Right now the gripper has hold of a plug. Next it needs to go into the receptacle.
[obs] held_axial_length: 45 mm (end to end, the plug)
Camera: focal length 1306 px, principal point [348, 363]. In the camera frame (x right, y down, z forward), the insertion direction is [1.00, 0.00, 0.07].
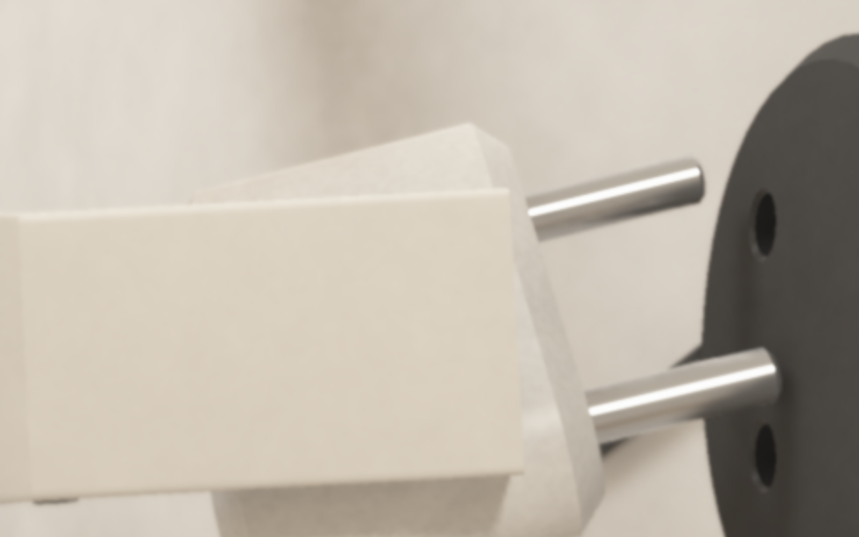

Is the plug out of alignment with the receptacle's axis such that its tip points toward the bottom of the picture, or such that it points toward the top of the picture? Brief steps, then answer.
Tip at [735, 271]
10 mm back along its center line: [615, 300]
If it were straight, that would be at [615, 270]
The difference has a component of 29.3 px toward the bottom of the picture
At about 12.26 px/mm, that's 29.3 / 12.26 = 2.4 mm
Its back end leans asin(2.4 / 10) = 14° that way, so its tip points toward the top of the picture
Answer: Up
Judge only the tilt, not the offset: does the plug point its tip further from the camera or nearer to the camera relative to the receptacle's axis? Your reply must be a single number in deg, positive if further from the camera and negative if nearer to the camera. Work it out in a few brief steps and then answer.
If it were straight, the plug would be seen about 70° from end-on
It's seen about 76° from end-on
Its back end leans 76 - 70 = 6° further from the camera, so its tip points nearer to the camera
Answer: -6
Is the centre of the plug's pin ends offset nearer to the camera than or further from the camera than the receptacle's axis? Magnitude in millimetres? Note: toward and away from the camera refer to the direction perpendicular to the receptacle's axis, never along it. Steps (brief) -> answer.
Tip at [735, 271], receptacle at [762, 340]
Gap along the axis ≈ 2.5 mm
Pushed straight in, it lands at [764, 271]
Its miss has a component of 1.4 px nearer to the camera
Scale that way ≈ 4.65 px/mm
Offset = 1.4 / 4.65 = 0.3 mm
Answer: Nearer, 0.3 mm
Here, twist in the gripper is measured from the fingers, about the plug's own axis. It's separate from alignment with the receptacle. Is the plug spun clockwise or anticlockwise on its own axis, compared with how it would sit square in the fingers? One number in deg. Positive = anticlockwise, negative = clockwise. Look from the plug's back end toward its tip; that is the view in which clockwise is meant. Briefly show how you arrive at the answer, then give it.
Across its tip, its midline runs from [692, 157] to [783, 396]
Square in the fingers, that would run from [701, 134] to [769, 409]
So it's rolled about 25° anticlockwise
Answer: +25
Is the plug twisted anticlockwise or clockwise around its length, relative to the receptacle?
Anticlockwise
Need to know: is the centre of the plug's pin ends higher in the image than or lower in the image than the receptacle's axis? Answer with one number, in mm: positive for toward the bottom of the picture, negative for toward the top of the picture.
-5.6
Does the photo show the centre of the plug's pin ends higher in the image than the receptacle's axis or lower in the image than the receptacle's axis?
Higher
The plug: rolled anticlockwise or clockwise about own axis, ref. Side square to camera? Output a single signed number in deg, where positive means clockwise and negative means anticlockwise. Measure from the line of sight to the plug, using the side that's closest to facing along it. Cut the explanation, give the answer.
-27
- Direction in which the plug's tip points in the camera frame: [0.97, -0.23, -0.05]
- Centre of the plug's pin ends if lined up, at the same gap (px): [732, 340]
